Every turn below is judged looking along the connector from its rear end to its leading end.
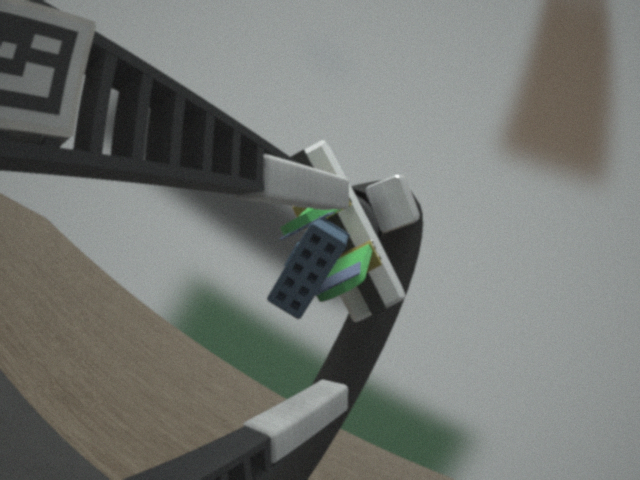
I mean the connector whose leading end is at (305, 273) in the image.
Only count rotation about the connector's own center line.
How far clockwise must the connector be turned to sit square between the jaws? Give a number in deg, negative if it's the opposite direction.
-31

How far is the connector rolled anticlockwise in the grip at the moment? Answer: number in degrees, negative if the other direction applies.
-31
